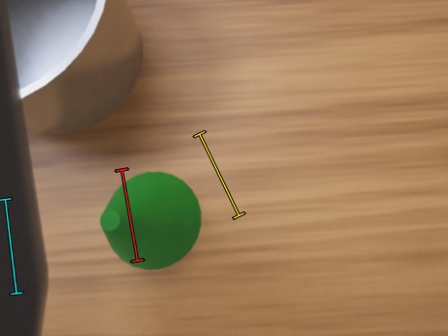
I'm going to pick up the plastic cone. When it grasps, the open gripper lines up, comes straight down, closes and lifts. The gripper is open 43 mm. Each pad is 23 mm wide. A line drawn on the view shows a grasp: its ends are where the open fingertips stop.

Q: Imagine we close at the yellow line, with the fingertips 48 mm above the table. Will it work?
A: No.
